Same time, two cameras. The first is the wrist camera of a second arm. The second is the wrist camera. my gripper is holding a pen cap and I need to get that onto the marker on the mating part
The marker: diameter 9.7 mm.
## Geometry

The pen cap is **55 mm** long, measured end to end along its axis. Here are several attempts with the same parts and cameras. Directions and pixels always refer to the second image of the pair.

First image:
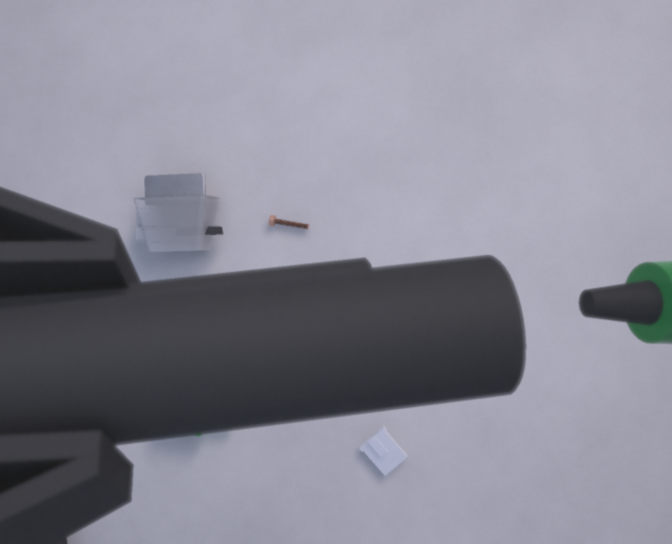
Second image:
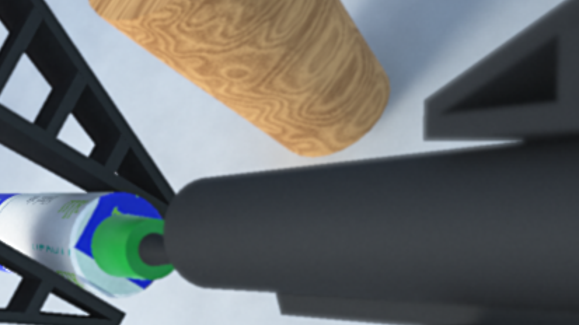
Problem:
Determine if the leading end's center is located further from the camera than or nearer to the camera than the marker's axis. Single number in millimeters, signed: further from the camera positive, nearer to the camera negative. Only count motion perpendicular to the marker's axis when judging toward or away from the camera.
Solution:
-2

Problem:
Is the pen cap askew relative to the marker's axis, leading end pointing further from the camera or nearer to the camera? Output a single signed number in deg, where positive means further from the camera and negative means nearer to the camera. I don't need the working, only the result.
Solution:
-7

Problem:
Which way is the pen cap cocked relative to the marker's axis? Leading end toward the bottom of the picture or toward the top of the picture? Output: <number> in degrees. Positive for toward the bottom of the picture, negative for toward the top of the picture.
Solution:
4

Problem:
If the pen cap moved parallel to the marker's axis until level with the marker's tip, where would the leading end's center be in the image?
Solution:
[165, 229]

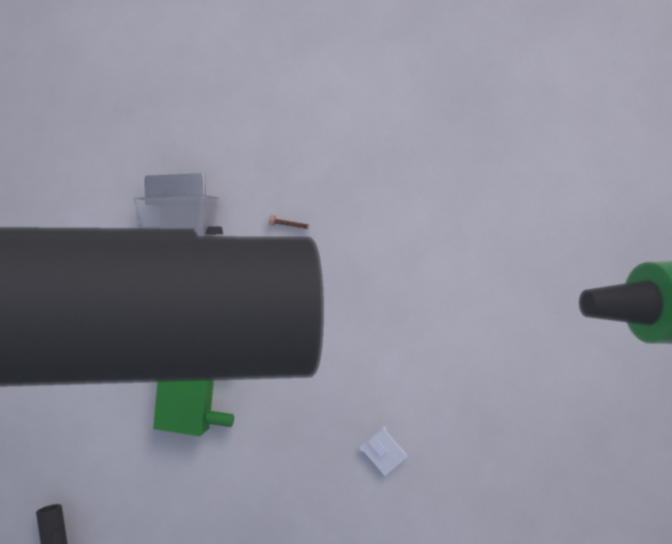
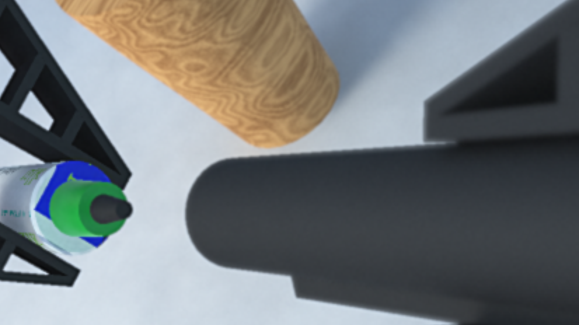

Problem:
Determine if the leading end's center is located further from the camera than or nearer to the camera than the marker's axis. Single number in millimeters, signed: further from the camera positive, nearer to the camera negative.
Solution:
0

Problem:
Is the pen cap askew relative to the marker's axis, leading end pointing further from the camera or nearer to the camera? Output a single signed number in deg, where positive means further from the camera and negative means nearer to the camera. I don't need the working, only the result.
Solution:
0

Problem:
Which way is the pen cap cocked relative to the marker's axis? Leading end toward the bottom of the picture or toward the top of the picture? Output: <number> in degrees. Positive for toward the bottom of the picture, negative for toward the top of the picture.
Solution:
0

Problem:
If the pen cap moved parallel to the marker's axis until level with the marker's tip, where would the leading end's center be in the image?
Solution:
[124, 209]

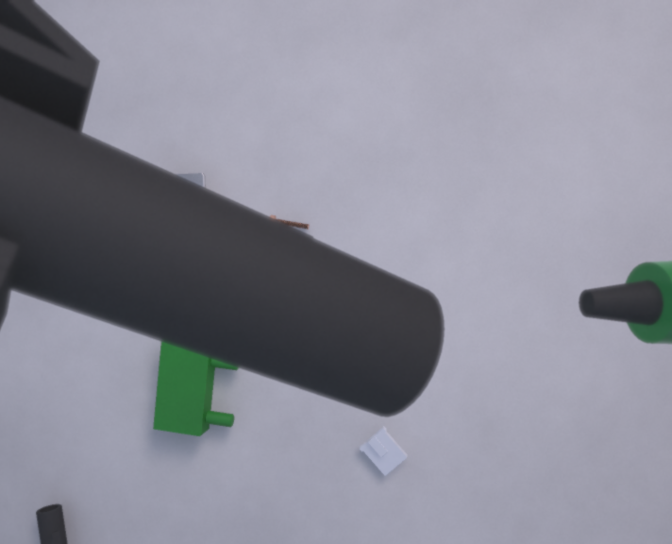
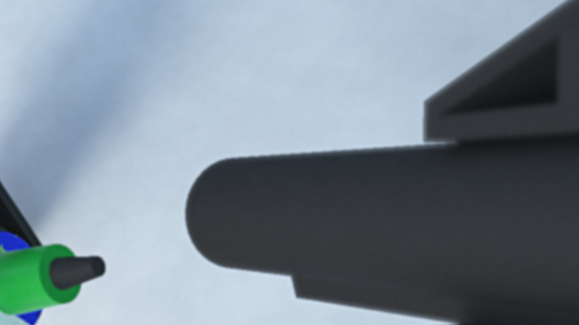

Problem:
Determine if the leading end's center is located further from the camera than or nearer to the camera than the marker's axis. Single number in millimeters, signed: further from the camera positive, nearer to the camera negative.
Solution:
4

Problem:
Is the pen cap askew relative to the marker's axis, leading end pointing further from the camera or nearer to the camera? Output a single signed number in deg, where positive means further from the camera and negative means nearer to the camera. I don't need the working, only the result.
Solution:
25

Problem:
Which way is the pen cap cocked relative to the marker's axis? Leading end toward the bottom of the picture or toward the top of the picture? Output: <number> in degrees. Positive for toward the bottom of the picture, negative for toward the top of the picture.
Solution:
-8

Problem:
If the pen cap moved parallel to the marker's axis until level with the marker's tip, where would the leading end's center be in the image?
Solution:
[111, 240]

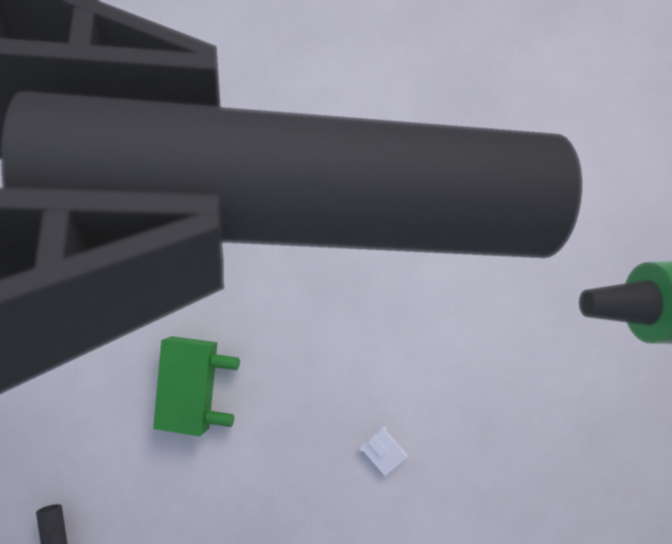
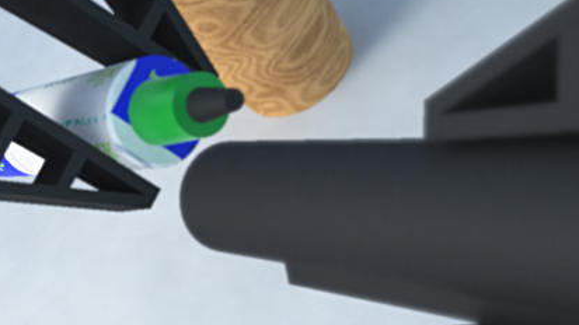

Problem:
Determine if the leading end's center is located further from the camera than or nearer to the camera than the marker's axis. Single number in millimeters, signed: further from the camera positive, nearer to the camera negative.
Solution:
-3

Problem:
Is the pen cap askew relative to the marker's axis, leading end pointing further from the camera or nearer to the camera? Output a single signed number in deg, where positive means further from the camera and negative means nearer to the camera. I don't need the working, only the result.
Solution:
1

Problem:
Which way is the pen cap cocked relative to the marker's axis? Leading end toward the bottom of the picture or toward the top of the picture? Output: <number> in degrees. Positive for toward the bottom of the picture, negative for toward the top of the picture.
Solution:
-3

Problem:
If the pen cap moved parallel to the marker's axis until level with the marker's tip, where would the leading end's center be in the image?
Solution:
[218, 196]

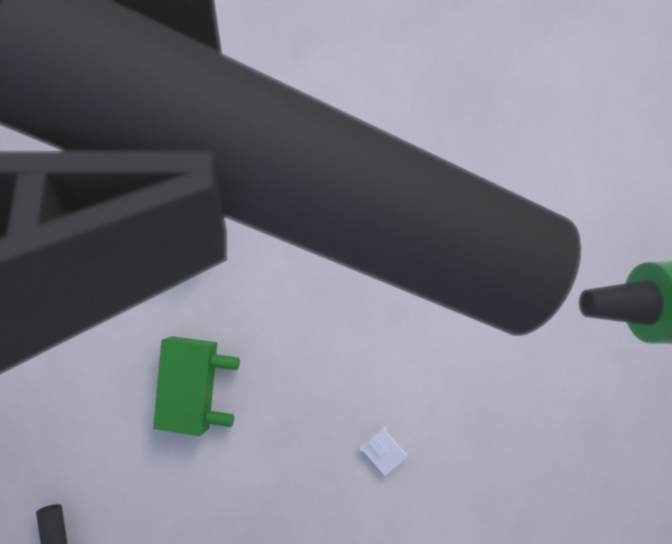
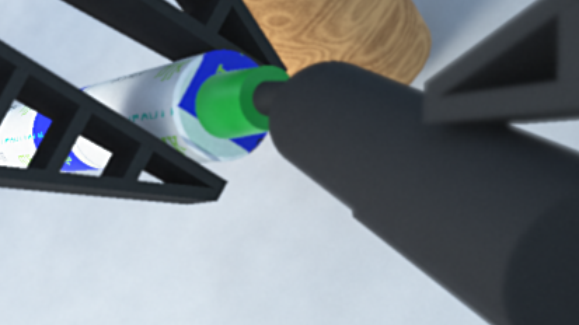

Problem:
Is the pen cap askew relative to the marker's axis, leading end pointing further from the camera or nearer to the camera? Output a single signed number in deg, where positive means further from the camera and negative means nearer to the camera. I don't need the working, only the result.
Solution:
18

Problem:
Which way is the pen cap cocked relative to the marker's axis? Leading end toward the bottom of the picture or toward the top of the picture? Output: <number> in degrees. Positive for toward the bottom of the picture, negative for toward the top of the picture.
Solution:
-13

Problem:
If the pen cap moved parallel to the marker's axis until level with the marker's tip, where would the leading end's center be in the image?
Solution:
[301, 119]

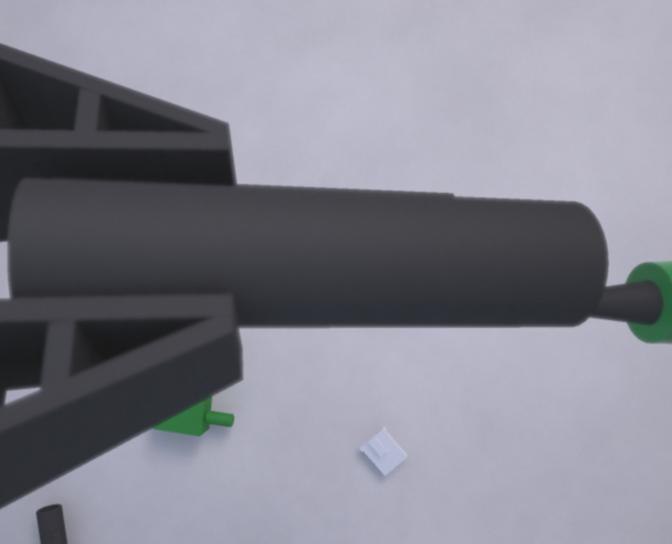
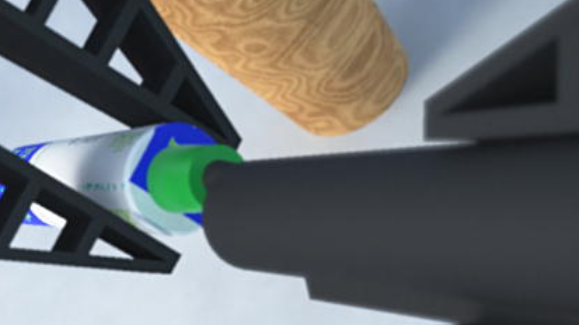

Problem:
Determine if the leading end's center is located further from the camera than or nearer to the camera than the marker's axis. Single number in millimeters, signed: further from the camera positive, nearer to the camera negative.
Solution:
0

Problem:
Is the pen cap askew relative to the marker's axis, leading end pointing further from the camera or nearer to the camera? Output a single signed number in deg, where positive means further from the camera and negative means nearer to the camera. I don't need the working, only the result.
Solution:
3

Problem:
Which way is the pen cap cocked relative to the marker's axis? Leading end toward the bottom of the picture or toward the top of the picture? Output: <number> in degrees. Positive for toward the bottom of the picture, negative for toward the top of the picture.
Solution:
0

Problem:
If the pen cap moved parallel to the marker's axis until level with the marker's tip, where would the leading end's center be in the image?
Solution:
[249, 215]
